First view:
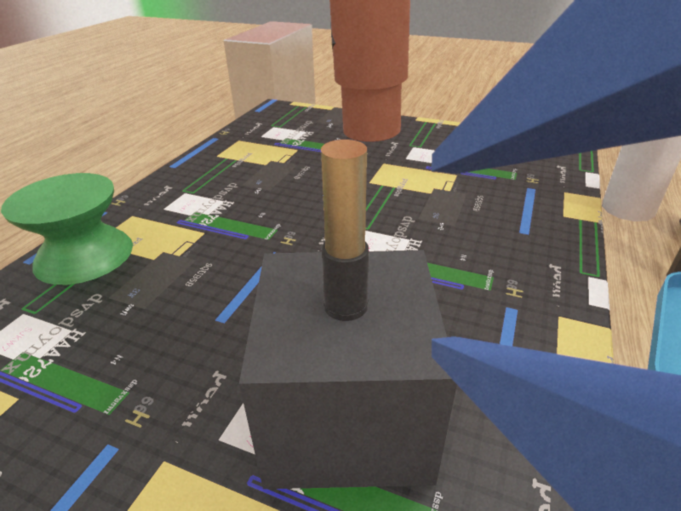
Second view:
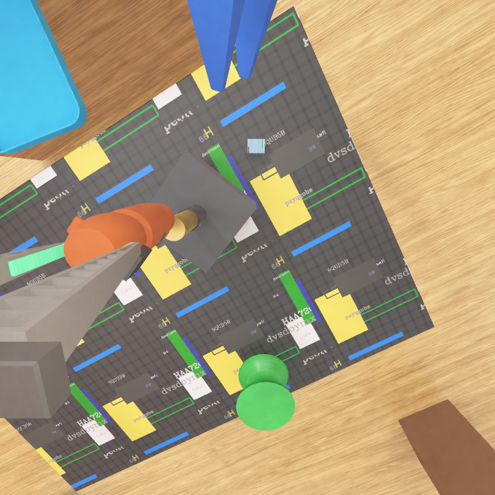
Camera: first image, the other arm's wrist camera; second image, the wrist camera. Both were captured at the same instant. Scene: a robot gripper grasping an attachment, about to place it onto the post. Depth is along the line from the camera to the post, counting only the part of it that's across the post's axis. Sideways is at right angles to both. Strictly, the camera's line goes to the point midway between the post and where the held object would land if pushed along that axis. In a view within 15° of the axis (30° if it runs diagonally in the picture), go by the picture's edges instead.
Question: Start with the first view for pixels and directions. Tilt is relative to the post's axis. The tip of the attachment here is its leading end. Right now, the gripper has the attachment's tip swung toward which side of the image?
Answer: Right

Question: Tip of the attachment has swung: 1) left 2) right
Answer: 2

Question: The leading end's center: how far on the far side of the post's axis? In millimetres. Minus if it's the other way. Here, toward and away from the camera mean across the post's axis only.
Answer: -3

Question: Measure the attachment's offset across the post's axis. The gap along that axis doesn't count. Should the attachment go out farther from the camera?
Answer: Yes

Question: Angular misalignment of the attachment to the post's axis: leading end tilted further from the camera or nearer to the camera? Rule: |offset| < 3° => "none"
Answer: none
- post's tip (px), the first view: [344, 148]
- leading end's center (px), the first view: [371, 130]
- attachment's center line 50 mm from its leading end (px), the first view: [370, 12]
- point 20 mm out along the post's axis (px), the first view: [343, 108]
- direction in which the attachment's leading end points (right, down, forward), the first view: [0.06, 0.79, 0.61]
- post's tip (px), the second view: [173, 229]
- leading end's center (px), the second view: [159, 218]
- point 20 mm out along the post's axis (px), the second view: [166, 233]
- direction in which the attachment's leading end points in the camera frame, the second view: [-0.04, -0.25, 0.97]
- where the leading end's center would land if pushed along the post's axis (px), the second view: [163, 217]
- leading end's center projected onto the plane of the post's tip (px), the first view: [371, 151]
